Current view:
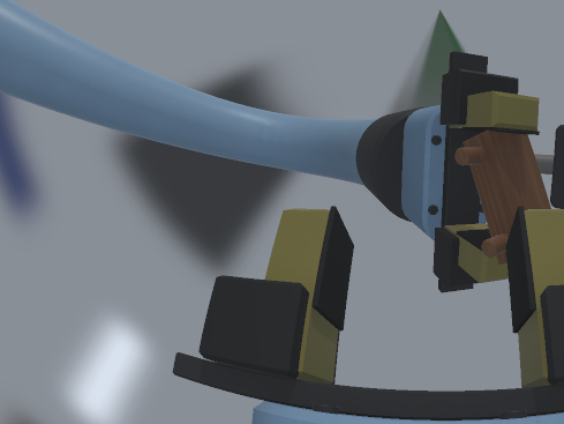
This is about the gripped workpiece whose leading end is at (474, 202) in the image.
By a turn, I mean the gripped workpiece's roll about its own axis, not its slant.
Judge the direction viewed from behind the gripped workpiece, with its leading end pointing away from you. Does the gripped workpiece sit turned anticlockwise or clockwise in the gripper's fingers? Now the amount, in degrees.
Clockwise, 25 deg
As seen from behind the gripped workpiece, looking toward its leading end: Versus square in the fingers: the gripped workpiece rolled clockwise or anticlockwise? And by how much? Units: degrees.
Clockwise, 25 deg
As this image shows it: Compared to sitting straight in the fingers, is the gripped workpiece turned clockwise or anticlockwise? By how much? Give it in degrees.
Anticlockwise, 25 deg
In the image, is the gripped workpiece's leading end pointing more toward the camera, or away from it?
Toward
